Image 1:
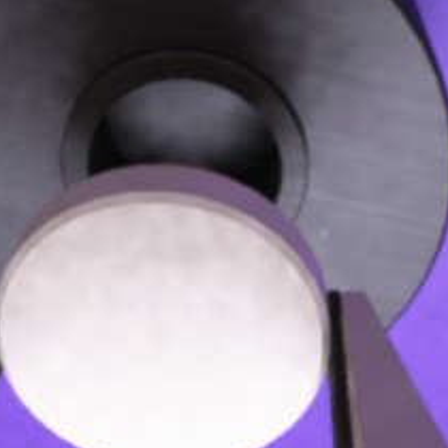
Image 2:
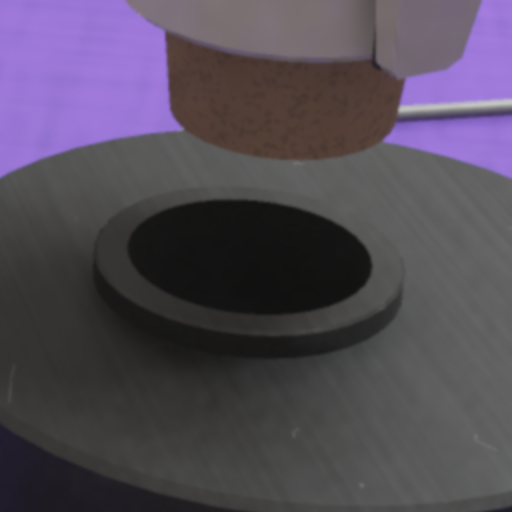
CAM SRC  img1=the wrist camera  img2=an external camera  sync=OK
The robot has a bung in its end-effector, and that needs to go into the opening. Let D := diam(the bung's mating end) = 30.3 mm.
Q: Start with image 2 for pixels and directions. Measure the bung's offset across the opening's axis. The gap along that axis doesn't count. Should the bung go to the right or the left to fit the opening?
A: It should go to the left.

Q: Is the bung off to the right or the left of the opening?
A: It's off to the right.

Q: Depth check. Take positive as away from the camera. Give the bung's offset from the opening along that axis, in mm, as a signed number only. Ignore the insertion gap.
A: +1.6
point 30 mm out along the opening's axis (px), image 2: (271, 31)
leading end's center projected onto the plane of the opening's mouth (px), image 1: (186, 188)
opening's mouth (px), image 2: (250, 254)
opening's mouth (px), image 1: (185, 172)
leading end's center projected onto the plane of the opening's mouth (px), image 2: (268, 250)
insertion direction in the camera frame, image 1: [-0.02, -0.57, 0.82]

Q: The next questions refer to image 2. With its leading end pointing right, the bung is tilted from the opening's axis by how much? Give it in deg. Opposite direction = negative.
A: 1
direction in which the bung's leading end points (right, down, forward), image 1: [-0.01, -0.55, 0.84]
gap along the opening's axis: 19.5 mm
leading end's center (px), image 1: (177, 250)

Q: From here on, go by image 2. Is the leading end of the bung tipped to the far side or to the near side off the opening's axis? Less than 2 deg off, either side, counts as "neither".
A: neither
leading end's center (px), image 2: (282, 109)
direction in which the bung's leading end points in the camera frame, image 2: [-0.05, 0.84, 0.54]

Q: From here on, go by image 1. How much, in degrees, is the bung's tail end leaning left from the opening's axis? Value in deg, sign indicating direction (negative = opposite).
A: 1
